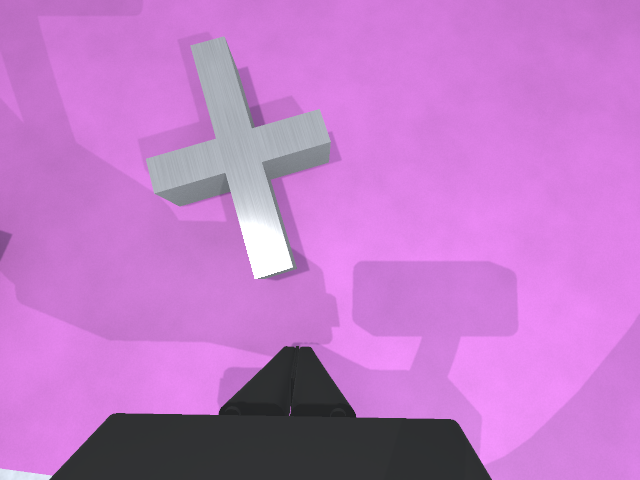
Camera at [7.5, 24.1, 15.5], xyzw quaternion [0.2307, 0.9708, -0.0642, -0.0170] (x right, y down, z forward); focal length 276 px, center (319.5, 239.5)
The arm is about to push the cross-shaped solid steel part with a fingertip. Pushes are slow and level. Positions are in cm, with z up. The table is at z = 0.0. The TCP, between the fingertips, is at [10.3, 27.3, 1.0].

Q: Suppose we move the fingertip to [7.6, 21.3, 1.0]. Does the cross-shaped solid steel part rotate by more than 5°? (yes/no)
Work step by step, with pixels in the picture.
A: The push goes from [297, 359] to [293, 229].
In the picture, it goes mostly up.
The center of mass is at [245, 160].
The push's line passes right of the center of mass.
Pushing up, right of the center of mass, turns it counterclockwise.
Answer: yes

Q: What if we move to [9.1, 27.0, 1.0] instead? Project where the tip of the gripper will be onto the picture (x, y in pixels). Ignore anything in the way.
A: [315, 343]
